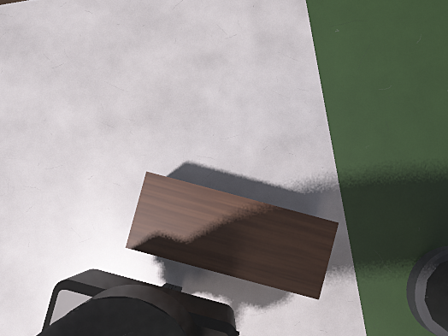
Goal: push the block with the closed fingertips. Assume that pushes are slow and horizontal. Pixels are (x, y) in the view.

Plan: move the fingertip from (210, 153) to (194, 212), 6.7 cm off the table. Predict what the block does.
It slides, and turns counterclockwise by about 15° (seen from above).
